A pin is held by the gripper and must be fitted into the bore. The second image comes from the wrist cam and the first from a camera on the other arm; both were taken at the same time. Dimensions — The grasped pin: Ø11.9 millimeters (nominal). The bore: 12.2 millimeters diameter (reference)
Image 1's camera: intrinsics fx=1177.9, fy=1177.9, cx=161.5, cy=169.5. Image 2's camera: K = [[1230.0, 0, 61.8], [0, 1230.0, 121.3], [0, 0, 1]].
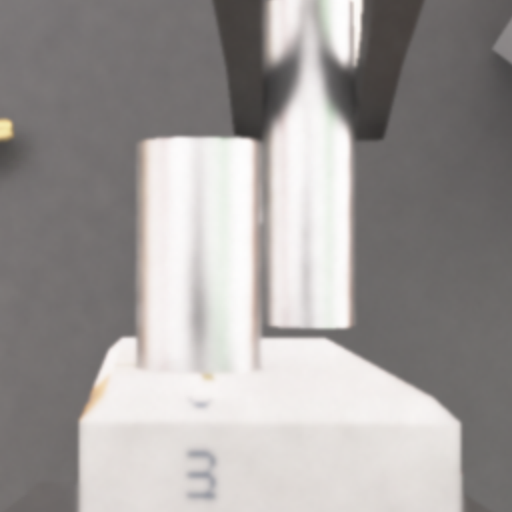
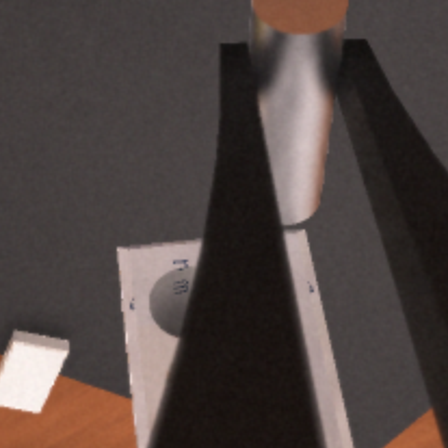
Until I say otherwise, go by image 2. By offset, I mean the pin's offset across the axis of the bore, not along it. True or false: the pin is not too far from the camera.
False

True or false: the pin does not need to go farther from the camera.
True

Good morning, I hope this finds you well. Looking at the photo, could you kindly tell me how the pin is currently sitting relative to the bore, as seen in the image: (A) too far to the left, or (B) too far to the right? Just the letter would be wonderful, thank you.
B
